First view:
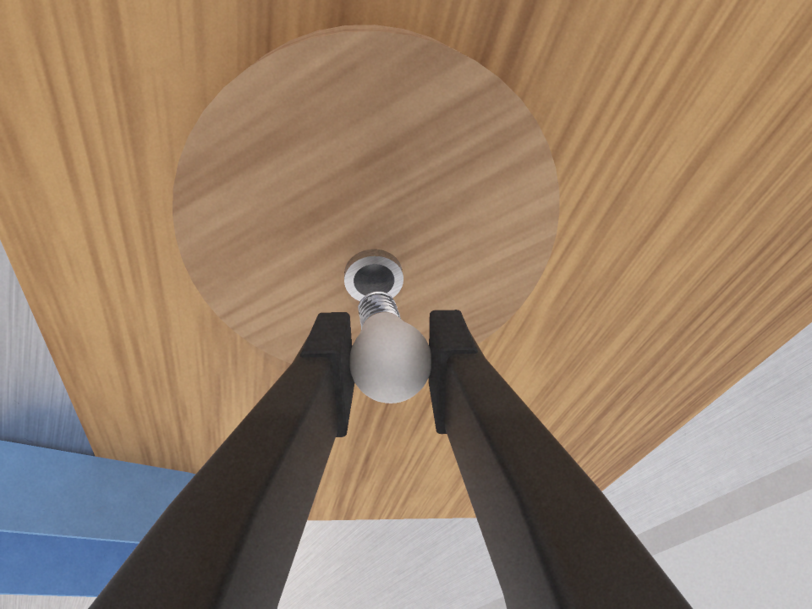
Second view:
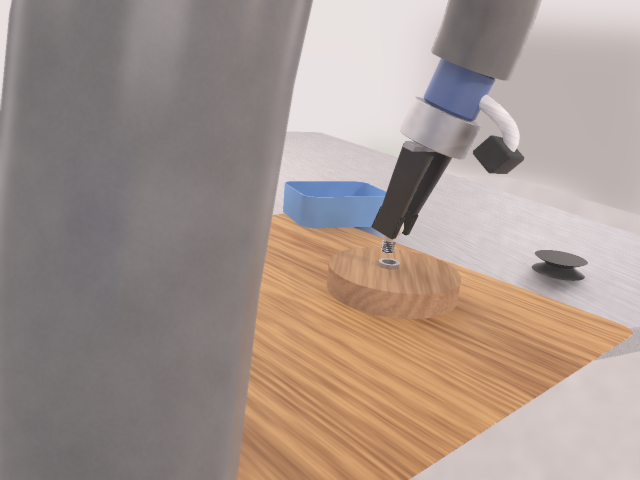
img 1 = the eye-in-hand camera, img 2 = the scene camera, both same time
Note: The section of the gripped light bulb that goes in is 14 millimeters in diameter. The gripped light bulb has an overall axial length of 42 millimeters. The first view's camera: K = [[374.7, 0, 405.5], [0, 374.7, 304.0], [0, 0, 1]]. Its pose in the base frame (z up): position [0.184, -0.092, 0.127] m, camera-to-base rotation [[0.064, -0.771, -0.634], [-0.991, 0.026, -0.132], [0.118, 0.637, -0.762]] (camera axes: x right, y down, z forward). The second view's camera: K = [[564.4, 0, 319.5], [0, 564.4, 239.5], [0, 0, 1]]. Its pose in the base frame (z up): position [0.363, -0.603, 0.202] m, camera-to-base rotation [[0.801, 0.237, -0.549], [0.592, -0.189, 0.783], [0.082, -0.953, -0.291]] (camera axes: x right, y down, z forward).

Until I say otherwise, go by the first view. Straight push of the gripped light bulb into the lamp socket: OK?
No. Tilt the gripped light bulb's back end 5.2° left and 5.8° away from the camera, pivoting on its leading end. Move the gripped light bulb 4 mm towards the camera. Then push it straight in.
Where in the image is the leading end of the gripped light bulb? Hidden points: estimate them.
(376, 306)
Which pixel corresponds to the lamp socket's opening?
(374, 281)
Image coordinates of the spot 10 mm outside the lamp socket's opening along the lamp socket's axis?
(375, 297)
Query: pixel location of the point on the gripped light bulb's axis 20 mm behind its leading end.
(385, 341)
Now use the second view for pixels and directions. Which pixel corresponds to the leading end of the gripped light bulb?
(387, 251)
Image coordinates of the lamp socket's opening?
(389, 261)
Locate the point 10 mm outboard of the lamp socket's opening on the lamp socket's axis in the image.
(390, 252)
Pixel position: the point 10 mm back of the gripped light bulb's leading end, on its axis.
(388, 242)
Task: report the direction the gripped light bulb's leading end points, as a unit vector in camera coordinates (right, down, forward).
[-0.12, 0.90, 0.41]
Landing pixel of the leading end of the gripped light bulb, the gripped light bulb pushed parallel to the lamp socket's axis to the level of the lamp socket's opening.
(386, 260)
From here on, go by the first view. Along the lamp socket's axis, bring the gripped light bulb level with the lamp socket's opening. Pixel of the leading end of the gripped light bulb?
(375, 288)
